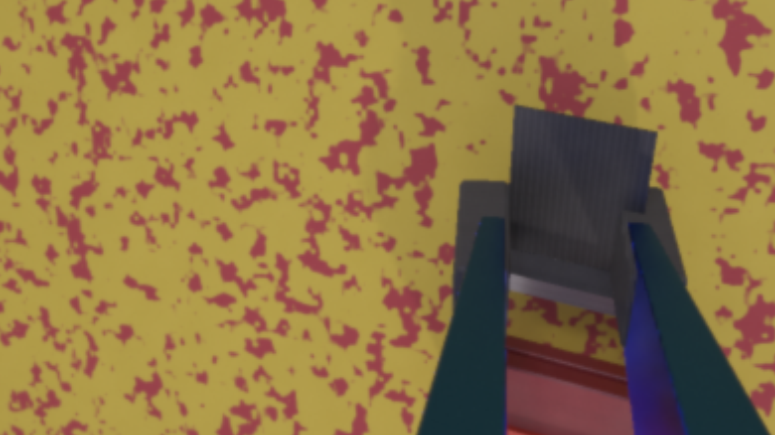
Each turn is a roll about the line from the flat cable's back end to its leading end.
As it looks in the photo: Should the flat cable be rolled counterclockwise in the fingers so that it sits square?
yes
